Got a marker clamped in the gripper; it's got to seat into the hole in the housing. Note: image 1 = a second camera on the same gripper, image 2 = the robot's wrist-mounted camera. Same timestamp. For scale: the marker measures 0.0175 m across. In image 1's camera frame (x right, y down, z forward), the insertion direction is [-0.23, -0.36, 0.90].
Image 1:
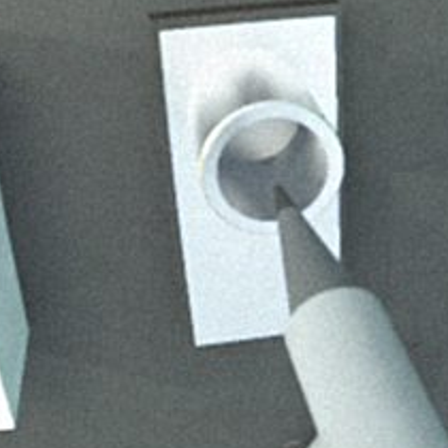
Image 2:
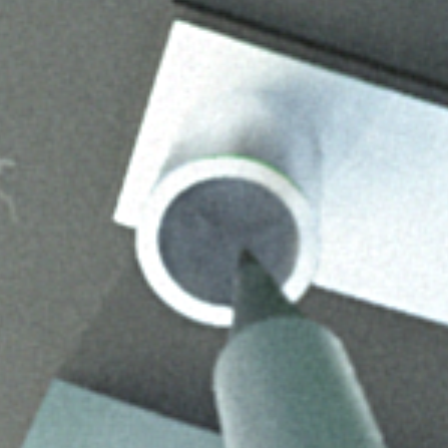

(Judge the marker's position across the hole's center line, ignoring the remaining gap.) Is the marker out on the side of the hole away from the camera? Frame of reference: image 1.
Yes
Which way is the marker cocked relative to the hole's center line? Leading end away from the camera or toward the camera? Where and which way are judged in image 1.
toward
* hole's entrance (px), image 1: [273, 171]
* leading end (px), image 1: [277, 187]
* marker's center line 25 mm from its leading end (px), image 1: [308, 264]
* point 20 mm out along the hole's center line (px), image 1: [290, 214]
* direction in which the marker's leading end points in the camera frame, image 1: [-0.30, -0.51, 0.81]
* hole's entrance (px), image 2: [227, 243]
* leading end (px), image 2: [244, 252]
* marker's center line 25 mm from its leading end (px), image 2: [264, 320]
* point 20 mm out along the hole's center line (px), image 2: [216, 296]
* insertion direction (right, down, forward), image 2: [0.06, -0.19, 0.98]
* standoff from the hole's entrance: 2.1 mm
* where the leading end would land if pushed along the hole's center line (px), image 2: [245, 247]
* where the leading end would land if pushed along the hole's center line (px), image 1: [275, 183]
